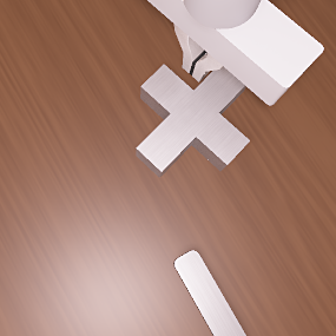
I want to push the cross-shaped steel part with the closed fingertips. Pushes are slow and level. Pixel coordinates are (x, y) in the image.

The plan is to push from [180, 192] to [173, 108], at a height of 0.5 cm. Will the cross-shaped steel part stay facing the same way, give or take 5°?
No.
